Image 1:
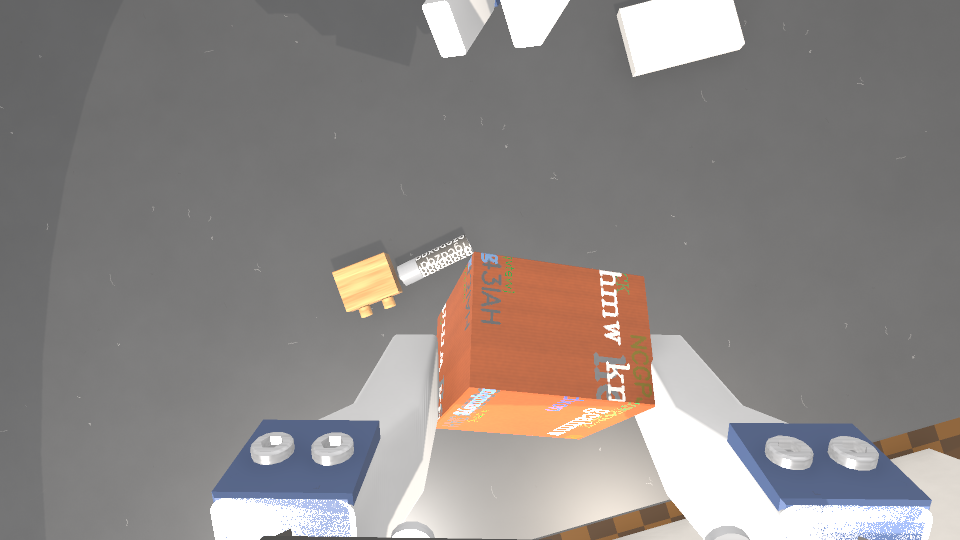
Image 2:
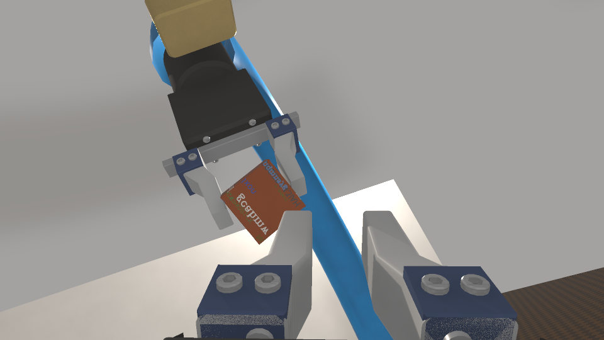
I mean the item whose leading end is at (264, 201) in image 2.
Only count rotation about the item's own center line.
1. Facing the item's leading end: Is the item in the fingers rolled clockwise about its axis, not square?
no
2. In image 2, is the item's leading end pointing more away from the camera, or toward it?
toward
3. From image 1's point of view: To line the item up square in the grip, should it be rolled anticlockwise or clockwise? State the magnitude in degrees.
17 degrees anticlockwise
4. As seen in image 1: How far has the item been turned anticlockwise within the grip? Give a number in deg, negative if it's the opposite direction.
-17
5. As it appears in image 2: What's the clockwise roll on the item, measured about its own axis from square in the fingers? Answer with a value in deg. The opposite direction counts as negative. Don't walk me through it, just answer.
-17
